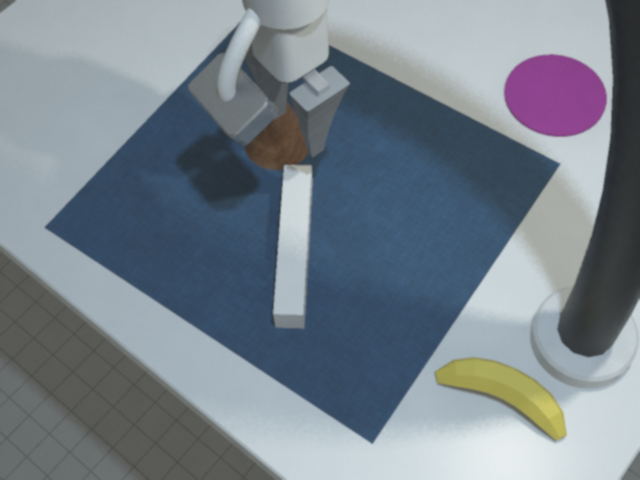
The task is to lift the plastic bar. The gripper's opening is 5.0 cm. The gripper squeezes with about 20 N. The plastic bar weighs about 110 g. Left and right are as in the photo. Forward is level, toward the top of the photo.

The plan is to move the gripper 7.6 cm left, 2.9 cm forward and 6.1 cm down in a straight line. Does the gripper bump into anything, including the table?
No
